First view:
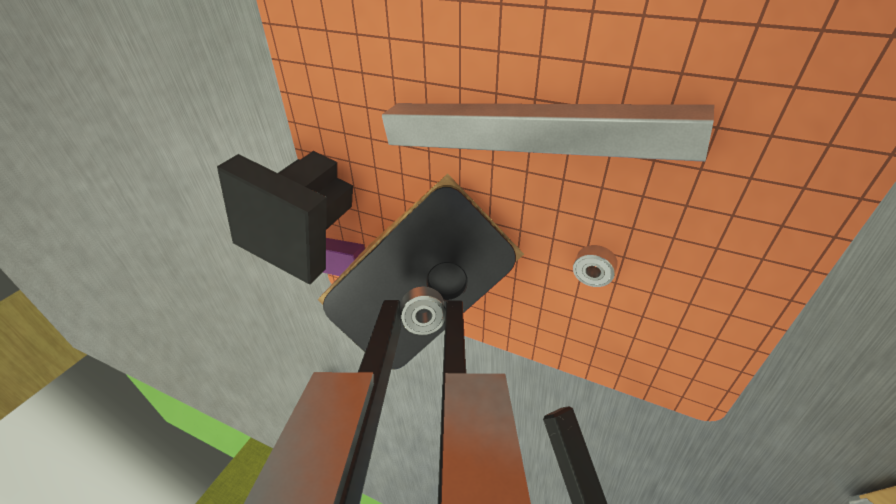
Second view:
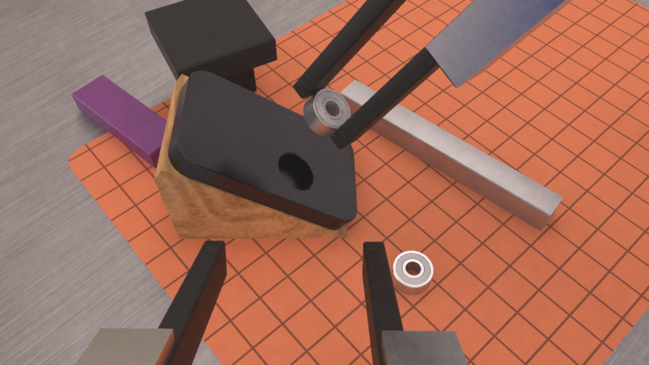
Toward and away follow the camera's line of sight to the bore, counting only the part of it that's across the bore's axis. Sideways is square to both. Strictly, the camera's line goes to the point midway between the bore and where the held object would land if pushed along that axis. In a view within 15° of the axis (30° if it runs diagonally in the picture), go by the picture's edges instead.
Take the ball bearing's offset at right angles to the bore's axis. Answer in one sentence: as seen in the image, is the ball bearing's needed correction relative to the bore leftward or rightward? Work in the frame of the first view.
Its needed correction is rightward.

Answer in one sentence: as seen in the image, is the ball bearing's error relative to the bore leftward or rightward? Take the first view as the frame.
Its error is leftward.

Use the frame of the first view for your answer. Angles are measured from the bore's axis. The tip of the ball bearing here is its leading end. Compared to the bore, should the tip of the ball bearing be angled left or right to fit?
Right.

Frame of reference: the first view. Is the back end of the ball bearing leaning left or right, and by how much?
Right, 9°

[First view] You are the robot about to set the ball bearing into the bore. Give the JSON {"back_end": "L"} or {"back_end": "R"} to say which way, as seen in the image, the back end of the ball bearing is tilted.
{"back_end": "R"}

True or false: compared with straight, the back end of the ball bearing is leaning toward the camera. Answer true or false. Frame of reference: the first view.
false

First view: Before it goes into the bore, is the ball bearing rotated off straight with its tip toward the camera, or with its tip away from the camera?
It's rotated with its tip toward the camera.

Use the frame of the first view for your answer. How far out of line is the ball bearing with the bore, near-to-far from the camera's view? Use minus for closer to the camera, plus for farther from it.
+1.9 mm
